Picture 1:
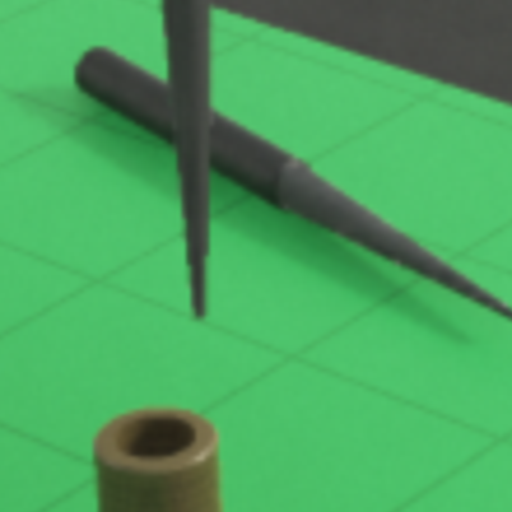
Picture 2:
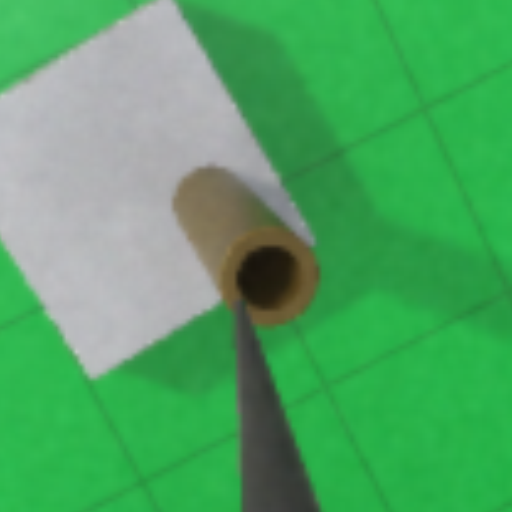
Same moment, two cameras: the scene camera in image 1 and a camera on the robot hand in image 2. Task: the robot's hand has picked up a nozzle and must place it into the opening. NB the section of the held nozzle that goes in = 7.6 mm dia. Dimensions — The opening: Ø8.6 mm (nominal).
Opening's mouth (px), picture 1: (155, 436)
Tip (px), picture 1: (199, 316)
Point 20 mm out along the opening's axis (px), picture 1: (143, 269)
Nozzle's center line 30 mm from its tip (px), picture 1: (188, 37)
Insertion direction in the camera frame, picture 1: [0.01, 0.88, 0.47]
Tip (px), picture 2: (239, 304)
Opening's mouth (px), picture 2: (269, 278)
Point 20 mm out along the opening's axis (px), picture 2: (300, 316)
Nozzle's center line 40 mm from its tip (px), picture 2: (273, 475)
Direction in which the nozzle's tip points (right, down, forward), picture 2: [-0.03, -0.32, 0.95]
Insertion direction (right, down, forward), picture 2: [-0.11, -0.18, 0.98]
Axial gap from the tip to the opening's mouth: 12.9 mm
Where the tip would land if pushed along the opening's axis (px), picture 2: (224, 280)
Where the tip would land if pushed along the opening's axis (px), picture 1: (206, 423)
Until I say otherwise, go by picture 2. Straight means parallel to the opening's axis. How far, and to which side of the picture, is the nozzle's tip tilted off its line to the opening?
4.2° to the right
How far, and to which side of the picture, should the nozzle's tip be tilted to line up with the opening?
4.2° to the left
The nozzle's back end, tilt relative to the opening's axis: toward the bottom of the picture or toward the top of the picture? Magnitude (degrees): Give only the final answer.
Down, 8.4 degrees
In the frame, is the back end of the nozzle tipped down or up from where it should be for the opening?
down
